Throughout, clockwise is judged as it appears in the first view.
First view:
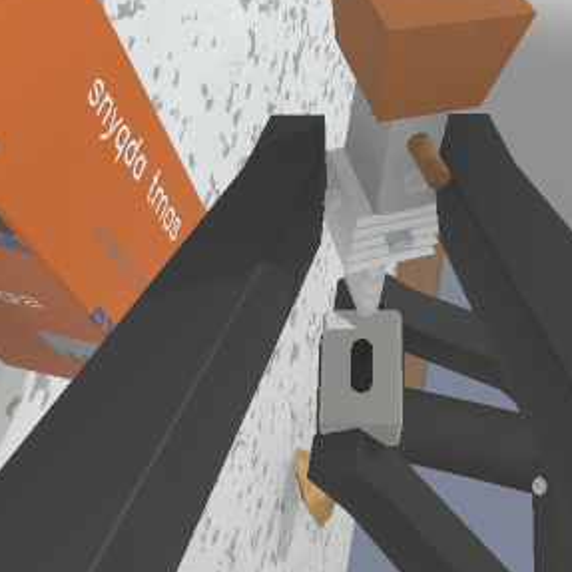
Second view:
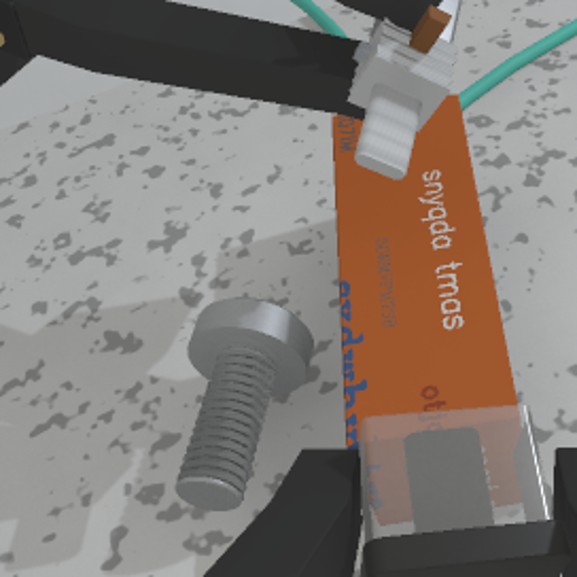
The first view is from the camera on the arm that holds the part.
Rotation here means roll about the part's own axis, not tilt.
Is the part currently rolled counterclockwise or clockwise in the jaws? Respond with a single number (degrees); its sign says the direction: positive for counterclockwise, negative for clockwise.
21
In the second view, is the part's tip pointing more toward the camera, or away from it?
toward
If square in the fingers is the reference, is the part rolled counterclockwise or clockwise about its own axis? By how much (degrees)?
counterclockwise, 21°
